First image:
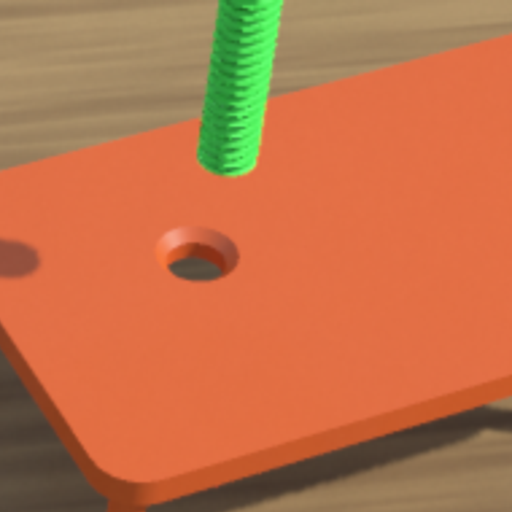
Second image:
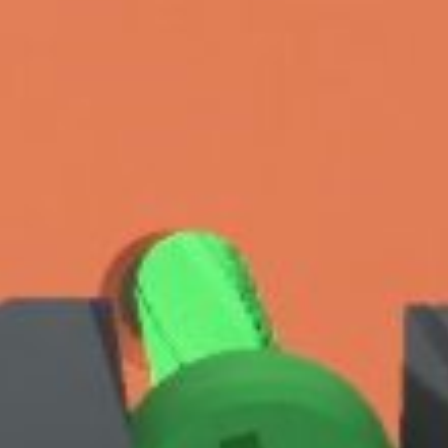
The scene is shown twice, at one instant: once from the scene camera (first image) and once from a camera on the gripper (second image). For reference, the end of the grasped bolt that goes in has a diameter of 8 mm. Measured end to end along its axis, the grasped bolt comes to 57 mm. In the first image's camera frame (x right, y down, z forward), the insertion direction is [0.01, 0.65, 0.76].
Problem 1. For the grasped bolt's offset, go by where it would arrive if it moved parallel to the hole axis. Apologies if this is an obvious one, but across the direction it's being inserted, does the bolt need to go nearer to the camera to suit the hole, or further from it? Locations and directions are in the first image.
further
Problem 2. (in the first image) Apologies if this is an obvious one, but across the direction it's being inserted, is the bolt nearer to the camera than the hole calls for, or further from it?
nearer
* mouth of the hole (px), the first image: (197, 253)
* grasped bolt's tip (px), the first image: (226, 159)
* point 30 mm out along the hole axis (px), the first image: (223, 76)
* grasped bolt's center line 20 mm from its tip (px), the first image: (245, 31)
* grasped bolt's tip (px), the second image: (193, 286)
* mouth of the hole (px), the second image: (174, 303)
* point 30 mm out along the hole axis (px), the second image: (198, 403)
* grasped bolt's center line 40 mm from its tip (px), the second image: (238, 442)
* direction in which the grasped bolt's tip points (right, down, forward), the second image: [0.02, -0.19, 0.98]
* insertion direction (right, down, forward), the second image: [0.03, -0.18, 0.98]
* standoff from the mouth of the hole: 21.4 mm
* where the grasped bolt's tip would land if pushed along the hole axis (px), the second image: (176, 225)
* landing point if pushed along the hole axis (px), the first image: (207, 283)
